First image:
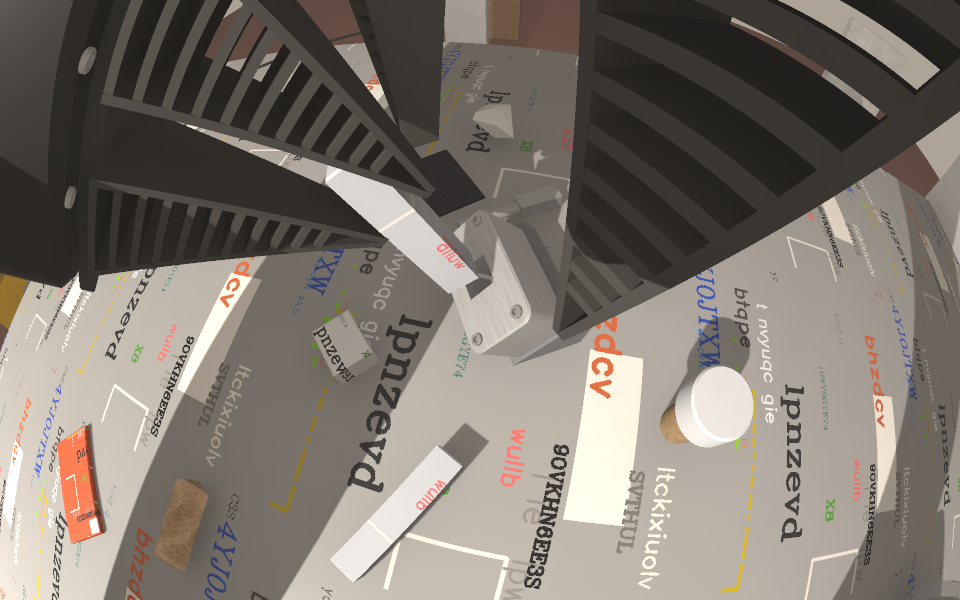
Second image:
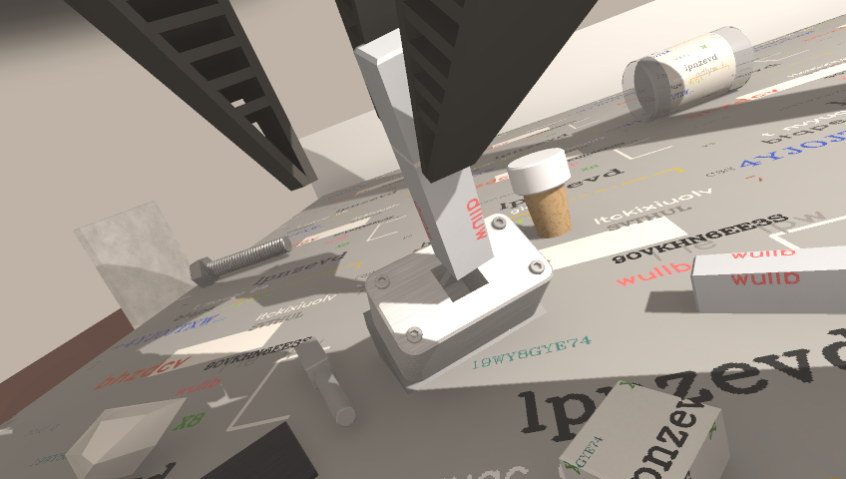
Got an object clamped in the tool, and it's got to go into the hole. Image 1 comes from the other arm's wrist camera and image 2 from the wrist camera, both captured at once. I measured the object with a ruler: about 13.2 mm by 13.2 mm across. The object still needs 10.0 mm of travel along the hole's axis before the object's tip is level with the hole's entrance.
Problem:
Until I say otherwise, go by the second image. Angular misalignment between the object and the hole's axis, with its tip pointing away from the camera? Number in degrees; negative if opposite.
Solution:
-8
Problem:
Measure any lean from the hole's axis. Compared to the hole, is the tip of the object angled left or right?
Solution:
Right.
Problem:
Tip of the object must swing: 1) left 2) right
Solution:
1
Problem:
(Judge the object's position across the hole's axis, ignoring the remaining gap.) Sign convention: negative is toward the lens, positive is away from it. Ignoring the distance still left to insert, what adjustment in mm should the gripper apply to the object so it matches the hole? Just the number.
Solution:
-0.7
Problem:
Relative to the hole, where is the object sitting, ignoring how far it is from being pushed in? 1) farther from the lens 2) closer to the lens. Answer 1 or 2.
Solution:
1
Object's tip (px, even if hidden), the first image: (461, 274)
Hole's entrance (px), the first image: (477, 277)
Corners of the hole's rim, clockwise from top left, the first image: (461, 273), (483, 254), (494, 281), (470, 300)
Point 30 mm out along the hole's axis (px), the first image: (421, 259)
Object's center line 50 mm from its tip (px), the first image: (380, 192)
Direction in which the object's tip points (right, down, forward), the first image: [0.45, 0.45, 0.77]
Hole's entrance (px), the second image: (459, 276)
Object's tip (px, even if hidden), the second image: (464, 258)
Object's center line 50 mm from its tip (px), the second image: (416, 115)
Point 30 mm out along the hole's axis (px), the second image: (466, 220)
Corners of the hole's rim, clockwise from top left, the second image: (430, 269), (465, 251), (488, 282), (452, 302)
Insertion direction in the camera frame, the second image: [0.00, 0.57, 0.82]
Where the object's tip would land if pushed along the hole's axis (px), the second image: (462, 274)
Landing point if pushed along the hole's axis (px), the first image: (478, 279)
